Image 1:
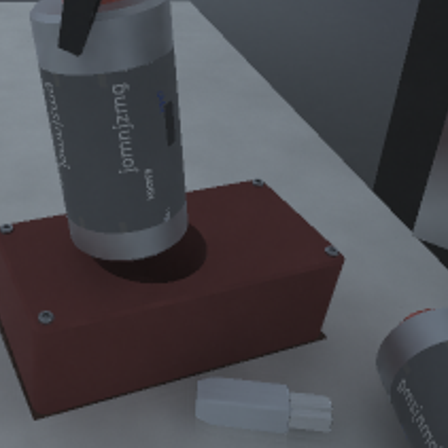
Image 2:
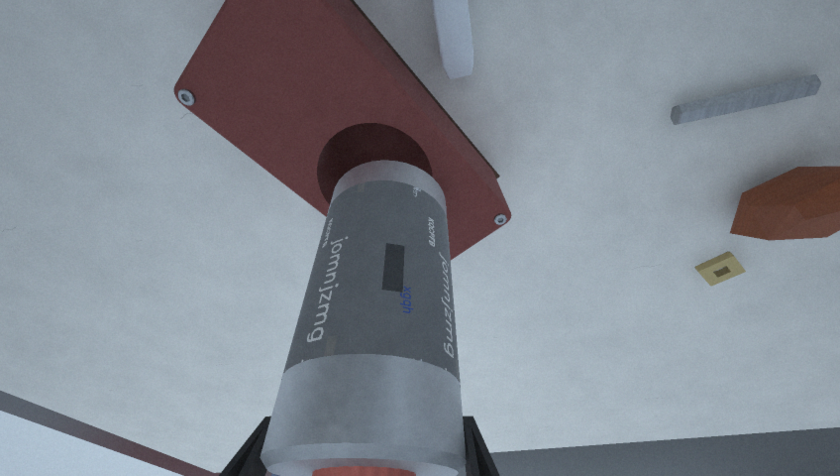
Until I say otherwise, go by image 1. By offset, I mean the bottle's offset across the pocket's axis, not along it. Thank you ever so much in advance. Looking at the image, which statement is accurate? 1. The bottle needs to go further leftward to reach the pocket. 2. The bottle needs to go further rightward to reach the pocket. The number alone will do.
2
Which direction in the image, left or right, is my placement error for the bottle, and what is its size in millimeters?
Left, 7.5 mm
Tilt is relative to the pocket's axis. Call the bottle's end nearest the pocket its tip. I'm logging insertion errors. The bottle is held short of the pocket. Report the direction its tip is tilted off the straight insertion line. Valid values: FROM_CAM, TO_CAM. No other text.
TO_CAM
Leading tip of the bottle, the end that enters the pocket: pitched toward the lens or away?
Toward the lens
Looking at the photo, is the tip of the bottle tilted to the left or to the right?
To the right.
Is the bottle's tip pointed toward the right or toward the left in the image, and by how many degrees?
Toward the right, 11.0°
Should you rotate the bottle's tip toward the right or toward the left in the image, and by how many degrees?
Toward the left, 11.0°
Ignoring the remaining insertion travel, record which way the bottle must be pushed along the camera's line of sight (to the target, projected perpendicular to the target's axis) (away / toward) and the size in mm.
Away, 5.0 mm
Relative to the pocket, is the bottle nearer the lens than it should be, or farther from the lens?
Nearer
